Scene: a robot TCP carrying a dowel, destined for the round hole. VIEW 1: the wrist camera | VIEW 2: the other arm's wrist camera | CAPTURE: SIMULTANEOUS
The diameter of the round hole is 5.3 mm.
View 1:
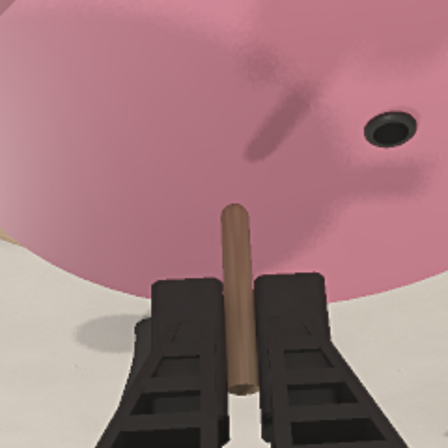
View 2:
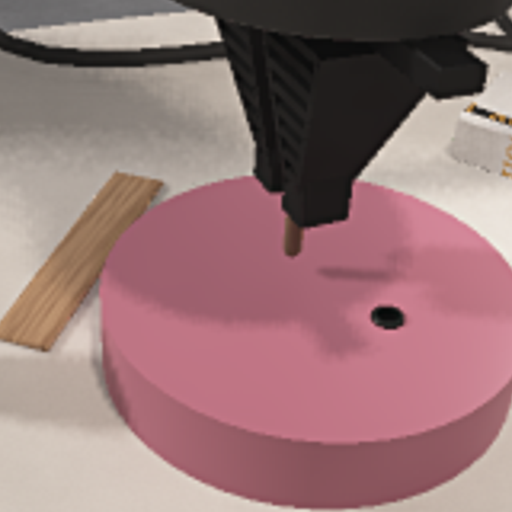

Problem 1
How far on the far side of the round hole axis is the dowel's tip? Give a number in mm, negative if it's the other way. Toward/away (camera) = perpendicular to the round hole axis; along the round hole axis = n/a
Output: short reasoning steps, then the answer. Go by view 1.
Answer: View 1: tip at (234, 205), round hole at (391, 133)
View 2: tip at (291, 255), round hole at (388, 314)
Let g be the gap along the axis, d the offset away from view 1's camera, and s the offset to the right in view 1
s ≈ -24.9 mm
In view 1 it looks 6.4 mm out along the axis: 0.8 g + 0.6 d + 0.08 s = 6.4
In view 2 it looks 9.6 mm out along the axis: 0.79 g - 0.42 d - 0.44 s = 9.6
Solving: g = 3.3 mm, d = 9.5 mm
=> +9.5

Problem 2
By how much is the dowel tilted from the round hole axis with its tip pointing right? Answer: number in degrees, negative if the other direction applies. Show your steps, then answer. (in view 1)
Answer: Tip at (234, 205)
30 mm back along its center line: (243, 387)
If it were straight, that would be at (243, 387)
The difference has a component of 0.0 px left
At about 7.2 px/mm, that's 0.0 / 7.2 = 0.0 mm
Its tail end leans asin(0.0 / 30) = 0° that way
=> 0
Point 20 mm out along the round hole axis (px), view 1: (412, 250)
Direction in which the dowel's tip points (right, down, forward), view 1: [-0.06, -0.85, 0.52]
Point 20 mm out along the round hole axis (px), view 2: (401, 240)
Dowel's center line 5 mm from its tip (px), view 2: (293, 237)
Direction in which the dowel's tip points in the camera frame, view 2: [-0.11, 0.79, 0.60]
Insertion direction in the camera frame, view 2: [-0.11, 0.79, 0.60]
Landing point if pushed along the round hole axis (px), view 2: (290, 266)
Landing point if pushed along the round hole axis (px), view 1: (233, 188)
